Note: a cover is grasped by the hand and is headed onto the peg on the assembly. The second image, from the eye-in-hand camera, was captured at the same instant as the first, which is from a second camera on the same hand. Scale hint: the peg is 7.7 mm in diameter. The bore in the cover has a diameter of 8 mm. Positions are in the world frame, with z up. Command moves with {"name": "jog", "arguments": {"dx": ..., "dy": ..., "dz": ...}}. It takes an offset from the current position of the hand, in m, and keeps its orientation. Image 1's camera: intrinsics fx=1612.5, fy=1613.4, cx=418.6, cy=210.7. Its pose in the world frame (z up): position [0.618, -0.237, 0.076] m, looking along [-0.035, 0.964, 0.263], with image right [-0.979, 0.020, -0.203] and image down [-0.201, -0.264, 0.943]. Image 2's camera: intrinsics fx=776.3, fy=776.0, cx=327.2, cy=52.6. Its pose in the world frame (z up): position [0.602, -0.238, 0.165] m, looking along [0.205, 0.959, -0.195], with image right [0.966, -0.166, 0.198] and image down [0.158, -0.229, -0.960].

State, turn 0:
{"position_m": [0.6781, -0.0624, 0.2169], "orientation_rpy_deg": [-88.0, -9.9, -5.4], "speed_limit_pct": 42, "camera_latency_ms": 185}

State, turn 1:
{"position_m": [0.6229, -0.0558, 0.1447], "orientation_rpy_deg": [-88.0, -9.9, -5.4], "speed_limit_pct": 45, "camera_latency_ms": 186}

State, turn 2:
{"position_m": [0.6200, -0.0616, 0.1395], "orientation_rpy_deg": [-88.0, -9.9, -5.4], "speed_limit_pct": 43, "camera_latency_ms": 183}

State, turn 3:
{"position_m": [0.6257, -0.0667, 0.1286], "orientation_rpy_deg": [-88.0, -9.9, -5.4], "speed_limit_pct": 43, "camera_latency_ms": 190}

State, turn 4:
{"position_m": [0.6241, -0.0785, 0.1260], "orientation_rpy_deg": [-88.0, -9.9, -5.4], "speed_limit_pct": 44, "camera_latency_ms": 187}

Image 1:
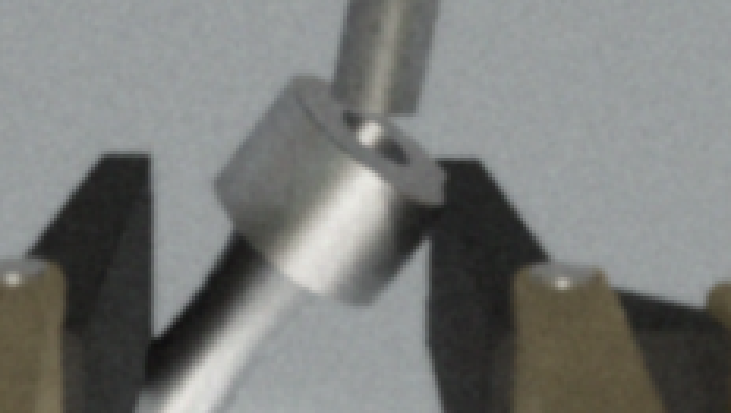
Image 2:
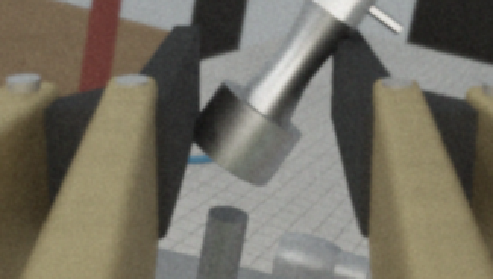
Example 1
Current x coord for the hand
0.6241

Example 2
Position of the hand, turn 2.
[0.6200, -0.0616, 0.1395]
